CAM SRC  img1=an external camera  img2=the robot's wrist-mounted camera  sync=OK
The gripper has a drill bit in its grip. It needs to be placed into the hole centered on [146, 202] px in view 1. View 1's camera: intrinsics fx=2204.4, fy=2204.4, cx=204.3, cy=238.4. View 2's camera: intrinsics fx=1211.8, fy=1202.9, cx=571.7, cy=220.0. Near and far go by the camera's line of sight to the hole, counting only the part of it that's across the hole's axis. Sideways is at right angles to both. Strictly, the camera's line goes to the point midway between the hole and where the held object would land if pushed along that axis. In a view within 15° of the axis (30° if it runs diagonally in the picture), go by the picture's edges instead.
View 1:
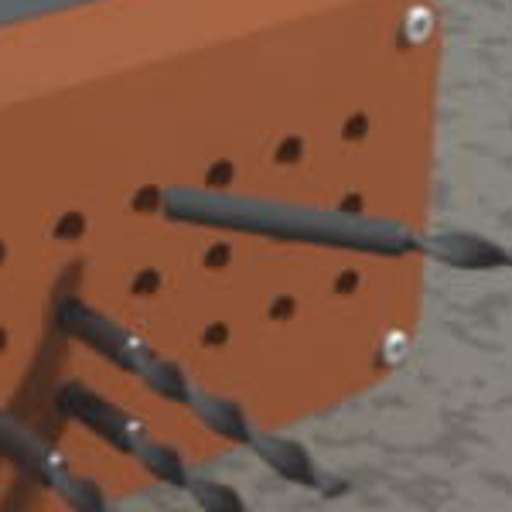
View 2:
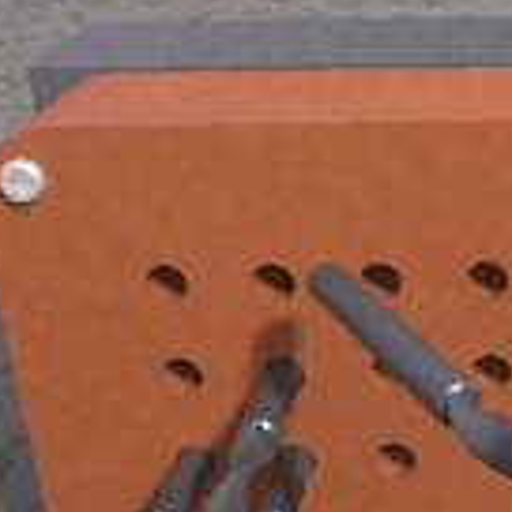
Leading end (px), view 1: [166, 202]
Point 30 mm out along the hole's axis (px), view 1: [320, 303]
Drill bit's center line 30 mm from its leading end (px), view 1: [430, 245]
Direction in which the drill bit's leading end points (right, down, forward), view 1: [-0.96, -0.16, 0.25]
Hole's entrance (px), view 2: [379, 282]
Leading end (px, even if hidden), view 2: [325, 279]
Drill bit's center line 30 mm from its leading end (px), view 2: [478, 423]
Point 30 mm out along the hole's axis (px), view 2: [325, 447]
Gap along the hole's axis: 8.2 mm
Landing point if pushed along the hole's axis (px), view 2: [340, 243]
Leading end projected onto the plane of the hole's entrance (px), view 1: [121, 176]
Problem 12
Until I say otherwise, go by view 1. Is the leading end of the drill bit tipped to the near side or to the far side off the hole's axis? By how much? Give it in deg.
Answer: Near side, 27.1°
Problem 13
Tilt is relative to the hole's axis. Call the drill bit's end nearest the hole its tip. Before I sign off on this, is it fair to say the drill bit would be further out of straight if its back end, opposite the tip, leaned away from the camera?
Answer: Yes
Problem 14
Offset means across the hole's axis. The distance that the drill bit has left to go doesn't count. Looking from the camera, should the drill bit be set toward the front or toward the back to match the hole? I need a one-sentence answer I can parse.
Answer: It should be set toward the back.
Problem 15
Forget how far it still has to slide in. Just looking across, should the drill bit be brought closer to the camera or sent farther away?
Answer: farther away
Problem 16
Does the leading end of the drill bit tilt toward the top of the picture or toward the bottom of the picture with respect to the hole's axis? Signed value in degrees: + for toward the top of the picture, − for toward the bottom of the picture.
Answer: -19.8
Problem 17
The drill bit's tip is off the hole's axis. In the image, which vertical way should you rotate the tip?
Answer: Up
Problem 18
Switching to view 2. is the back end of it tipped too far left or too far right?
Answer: right
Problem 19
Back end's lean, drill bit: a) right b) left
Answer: a
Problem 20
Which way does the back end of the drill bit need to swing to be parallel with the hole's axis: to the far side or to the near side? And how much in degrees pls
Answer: Far side, 14.0°
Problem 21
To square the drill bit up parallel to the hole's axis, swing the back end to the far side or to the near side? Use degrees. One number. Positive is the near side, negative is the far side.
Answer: -14.0
